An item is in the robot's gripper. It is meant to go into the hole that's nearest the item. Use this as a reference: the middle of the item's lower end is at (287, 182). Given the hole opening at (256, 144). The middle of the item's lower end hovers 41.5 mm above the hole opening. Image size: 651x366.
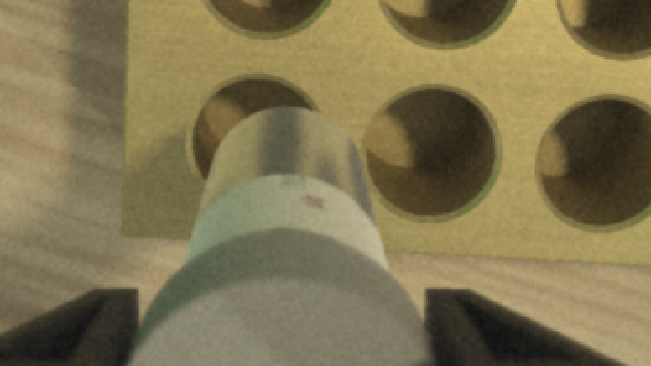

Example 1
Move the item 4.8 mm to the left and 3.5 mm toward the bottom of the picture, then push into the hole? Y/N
Yes. It's already straight, so go ahead.
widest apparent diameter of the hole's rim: 130 px
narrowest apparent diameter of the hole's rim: 127 px
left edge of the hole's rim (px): (191, 144)
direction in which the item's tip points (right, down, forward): [0.01, -0.28, 0.96]
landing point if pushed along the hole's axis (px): (286, 123)
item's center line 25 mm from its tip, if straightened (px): (288, 233)
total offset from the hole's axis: 5.9 mm
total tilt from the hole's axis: 1°
